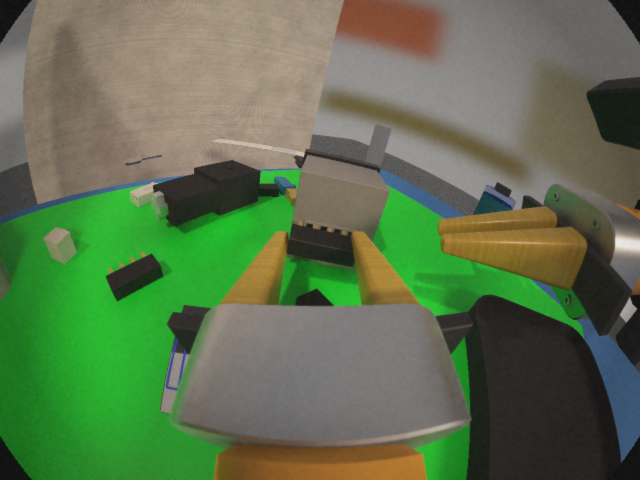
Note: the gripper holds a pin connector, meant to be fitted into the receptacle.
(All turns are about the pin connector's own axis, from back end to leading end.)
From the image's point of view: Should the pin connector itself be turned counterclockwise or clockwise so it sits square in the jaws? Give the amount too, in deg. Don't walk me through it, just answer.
14° counterclockwise
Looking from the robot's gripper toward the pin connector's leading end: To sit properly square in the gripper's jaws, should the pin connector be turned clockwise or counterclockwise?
Counterclockwise
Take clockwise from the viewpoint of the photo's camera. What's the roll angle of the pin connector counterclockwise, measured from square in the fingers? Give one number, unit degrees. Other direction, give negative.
-14
